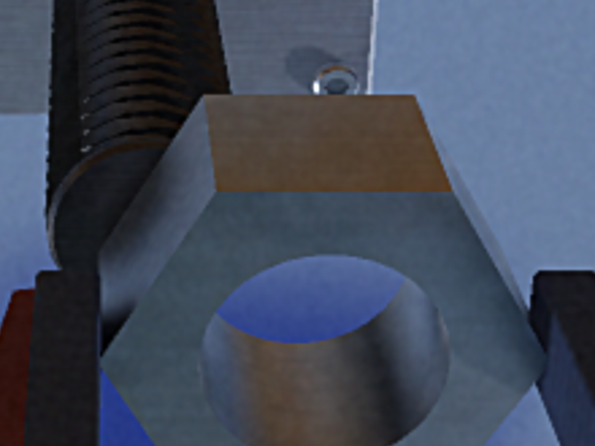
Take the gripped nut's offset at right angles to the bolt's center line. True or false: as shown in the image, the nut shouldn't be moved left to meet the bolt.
False

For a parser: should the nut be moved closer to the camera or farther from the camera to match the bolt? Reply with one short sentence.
It should be moved closer to the camera.

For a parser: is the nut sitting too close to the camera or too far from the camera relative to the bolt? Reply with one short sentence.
It is too far from the camera.

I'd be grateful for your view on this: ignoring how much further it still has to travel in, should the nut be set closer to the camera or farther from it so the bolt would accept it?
closer

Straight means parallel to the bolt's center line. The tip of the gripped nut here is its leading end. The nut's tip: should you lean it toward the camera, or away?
toward

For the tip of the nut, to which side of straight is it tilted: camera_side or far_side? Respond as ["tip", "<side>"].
["tip", "far_side"]
